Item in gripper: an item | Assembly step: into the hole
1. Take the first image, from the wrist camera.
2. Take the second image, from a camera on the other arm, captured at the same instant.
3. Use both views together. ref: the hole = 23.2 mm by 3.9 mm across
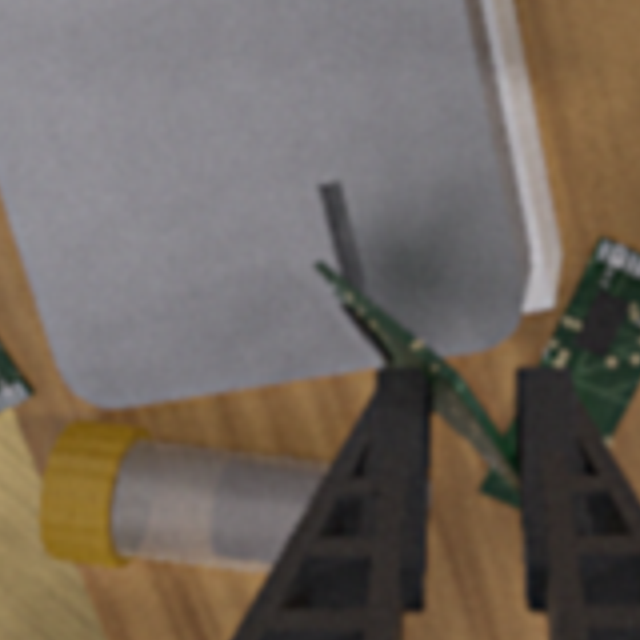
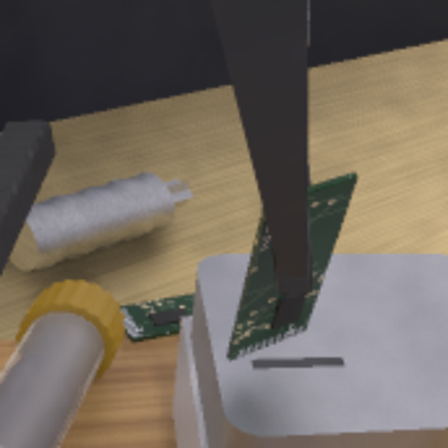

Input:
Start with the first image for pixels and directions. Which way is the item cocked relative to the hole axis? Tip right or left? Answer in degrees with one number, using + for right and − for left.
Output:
-27
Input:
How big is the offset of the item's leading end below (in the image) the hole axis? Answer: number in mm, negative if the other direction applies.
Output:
+8
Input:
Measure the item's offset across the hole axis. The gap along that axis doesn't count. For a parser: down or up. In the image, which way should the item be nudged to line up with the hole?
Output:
up
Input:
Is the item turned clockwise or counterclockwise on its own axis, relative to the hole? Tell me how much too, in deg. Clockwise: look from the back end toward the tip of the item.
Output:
21° counterclockwise
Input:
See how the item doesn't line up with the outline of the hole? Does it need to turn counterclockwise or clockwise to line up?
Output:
clockwise
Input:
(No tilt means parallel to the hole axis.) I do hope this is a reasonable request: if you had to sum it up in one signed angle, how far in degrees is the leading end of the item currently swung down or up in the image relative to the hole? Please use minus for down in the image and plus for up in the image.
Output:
-4°
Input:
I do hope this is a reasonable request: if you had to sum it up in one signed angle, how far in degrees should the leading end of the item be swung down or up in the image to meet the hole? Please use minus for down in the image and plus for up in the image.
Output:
+4°
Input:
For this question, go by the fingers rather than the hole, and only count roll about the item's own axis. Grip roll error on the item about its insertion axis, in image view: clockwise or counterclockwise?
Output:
counterclockwise
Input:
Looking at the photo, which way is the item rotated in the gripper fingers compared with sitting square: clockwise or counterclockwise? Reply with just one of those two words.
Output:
counterclockwise
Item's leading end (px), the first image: [352, 312]
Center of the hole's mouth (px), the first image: [346, 251]
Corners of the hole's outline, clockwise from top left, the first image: [317, 184], [340, 180], [373, 316], [351, 319]
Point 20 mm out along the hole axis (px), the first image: [318, 289]
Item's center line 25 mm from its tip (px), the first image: [400, 354]
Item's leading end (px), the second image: [266, 343]
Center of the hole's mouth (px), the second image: [298, 362]
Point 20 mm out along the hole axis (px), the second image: [308, 292]
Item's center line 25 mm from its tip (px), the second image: [282, 289]
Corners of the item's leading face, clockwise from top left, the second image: [226, 356], [302, 326], [305, 331], [229, 362]
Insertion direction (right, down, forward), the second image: [-0.14, 0.94, 0.31]
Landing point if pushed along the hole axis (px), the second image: [264, 364]
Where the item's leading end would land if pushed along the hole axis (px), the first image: [359, 300]
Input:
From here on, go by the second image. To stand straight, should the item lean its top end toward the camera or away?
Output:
away
